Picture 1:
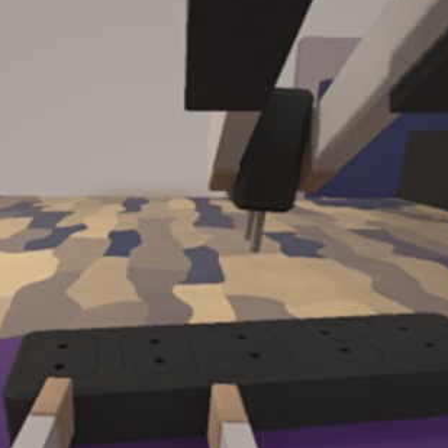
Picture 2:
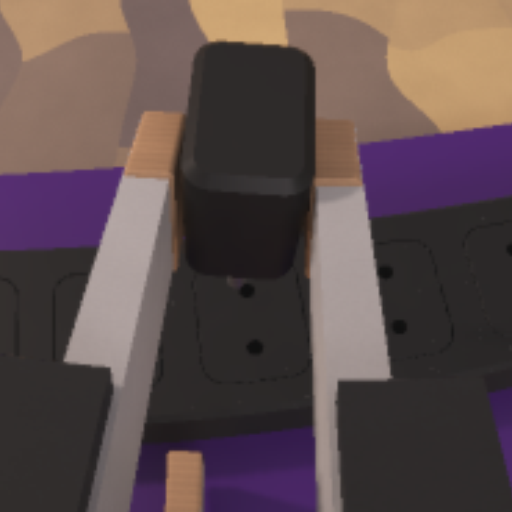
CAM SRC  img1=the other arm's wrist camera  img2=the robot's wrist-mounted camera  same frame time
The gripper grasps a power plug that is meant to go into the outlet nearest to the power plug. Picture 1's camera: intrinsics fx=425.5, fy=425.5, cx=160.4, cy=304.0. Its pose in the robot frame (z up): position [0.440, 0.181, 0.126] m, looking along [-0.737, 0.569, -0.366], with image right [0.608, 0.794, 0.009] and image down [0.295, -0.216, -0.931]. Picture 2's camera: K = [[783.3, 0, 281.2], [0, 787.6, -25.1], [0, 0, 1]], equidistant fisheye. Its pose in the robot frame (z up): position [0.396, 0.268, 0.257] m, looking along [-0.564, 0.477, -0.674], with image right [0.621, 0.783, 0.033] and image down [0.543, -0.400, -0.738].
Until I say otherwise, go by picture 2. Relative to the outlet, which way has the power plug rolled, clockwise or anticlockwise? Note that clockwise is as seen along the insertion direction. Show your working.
Across its leading end, its midline runs from (229, 244) to (246, 245)
Matched to the outlet, that would run from (229, 246) to (246, 244)
So it's rolled about 10° clockwise
Answer: Clockwise
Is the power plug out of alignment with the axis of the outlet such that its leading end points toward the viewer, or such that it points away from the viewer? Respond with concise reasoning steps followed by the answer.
If it were straight, the power plug would be seen about 28° from end-on
It's seen about 25° from end-on
Its upper end leans 28 - 25 = 3° toward the viewer, so its leading end points away from the viewer
Answer: Away
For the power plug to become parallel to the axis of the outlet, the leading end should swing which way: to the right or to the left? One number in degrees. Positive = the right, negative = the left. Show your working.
Leading end at (238, 245)
50 mm back along its center line: (249, 135)
If it were straight, that would be at (235, 124)
The difference has a component of 13.5 px to the right
At about 5.16 px/mm, that's 13.5 / 5.16 = 2.6 mm
Its upper end leans asin(2.6 / 50) = 3° that way, so its leading end points to the left
Answer: +3
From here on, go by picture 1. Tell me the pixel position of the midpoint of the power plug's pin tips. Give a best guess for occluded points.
(250, 244)
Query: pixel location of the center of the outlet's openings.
(248, 345)
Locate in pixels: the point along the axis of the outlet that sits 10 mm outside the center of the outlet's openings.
(250, 326)
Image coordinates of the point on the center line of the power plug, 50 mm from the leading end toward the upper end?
(270, 118)
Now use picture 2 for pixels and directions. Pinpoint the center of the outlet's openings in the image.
(250, 318)
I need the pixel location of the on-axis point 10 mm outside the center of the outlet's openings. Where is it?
(250, 305)
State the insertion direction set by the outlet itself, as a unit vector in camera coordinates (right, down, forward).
[-0.03, 0.74, 0.67]
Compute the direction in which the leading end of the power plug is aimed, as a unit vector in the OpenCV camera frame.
[-0.09, 0.70, 0.71]
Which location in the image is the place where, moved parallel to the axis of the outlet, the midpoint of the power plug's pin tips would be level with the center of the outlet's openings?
(240, 320)
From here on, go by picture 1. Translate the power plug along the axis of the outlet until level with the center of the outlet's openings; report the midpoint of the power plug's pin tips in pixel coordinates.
(241, 346)
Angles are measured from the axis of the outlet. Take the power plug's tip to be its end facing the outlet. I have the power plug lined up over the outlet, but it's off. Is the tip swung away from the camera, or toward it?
Away from the camera.
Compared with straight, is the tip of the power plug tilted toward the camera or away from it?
The tip is tilted 2° away from the camera.
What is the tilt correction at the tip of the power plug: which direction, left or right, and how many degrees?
Right, 4°
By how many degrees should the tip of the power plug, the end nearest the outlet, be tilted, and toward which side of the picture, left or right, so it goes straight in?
4° to the right
